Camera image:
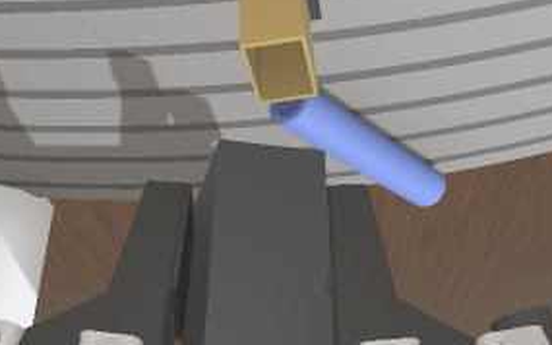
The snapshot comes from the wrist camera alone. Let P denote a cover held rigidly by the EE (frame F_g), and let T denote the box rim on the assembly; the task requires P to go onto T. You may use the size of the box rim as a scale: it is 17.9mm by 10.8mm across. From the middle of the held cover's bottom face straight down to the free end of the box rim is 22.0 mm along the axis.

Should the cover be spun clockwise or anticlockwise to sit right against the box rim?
anticlockwise
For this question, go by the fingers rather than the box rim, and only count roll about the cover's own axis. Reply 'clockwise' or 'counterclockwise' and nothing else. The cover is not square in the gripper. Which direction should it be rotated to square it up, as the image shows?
counterclockwise
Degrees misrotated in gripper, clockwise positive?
+12°
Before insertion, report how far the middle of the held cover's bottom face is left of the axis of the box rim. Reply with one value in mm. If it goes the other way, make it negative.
+4.8
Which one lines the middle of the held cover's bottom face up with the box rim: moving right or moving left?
right
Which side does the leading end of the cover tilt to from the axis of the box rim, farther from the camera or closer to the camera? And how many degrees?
farther, 2°
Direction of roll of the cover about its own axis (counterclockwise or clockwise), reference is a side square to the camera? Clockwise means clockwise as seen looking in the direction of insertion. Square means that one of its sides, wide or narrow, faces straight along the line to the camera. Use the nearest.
clockwise
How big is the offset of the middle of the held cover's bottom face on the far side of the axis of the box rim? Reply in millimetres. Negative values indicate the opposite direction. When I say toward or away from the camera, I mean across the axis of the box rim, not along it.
-0.7
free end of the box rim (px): (280, 72)
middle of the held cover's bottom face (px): (254, 181)
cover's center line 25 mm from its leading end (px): (249, 332)
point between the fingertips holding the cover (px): (255, 216)
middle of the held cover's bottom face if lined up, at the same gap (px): (286, 182)
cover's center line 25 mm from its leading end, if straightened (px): (256, 334)
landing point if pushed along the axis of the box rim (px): (252, 71)
